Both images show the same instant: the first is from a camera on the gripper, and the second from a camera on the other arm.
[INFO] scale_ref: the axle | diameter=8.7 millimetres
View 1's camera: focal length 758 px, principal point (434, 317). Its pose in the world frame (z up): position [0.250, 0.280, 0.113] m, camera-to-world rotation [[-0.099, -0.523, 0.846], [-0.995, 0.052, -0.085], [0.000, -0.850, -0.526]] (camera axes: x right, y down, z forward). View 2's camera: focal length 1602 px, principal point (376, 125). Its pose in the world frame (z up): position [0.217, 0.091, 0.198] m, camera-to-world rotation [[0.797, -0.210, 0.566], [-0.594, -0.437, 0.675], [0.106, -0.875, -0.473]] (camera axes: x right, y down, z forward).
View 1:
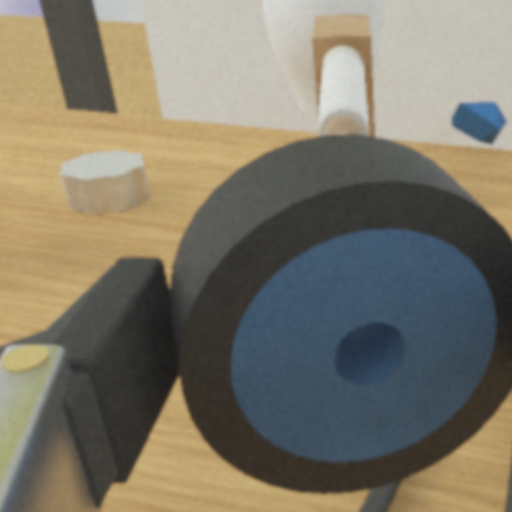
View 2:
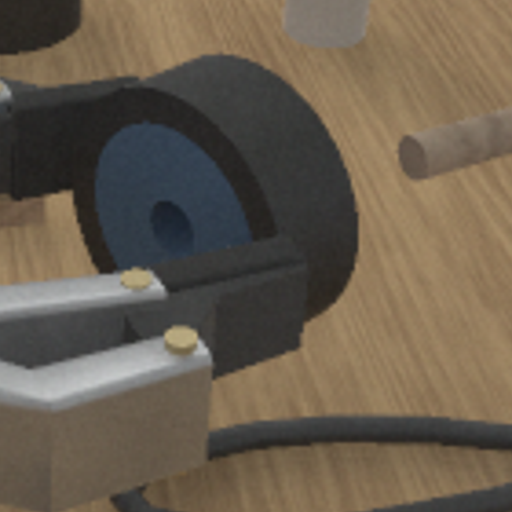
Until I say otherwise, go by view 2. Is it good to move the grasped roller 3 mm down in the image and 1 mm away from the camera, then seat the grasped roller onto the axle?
Not yet. Tilt the grasped roller's tail end 9° up in the image and 11° away from the camera, pivoting on its leading end. Then make that move, and slide it straight on.
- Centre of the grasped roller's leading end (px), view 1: (336, 288)
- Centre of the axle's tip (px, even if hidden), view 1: (343, 211)
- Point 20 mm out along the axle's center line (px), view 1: (343, 258)
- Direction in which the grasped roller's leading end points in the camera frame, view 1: [-0.34, -0.50, 0.80]
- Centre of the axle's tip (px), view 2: (412, 158)
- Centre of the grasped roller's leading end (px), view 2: (251, 188)
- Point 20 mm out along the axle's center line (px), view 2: (323, 183)
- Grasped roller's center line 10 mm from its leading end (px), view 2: (211, 209)
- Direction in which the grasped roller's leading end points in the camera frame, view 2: [0.62, -0.32, 0.71]
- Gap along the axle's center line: 35 mm
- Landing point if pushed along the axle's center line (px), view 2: (410, 144)
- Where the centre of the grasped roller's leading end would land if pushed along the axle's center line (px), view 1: (338, 199)
